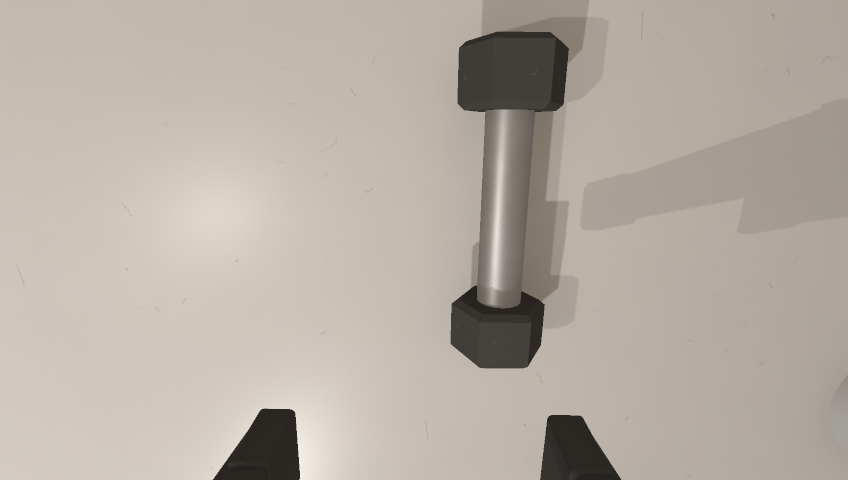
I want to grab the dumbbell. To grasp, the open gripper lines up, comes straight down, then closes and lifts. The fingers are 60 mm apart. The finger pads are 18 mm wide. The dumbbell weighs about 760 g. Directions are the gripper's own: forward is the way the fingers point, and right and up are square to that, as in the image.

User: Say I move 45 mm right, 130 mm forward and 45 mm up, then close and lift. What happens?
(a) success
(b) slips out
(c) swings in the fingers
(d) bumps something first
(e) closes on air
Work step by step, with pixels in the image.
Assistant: Open fingertips: (453, 190) and (568, 192)
Their height above the table: 19 mm
Way in: clear.
The fingers overlap it by 15 mm from their tips.
Width at the pads: 24 mm
Once gripped, the pads press on it head-on.
Weight: about 760 g
Center of mass: (503, 210), 10 mm horizontally from the middle of where it's gripped
The pads can hold that.
Answer: a
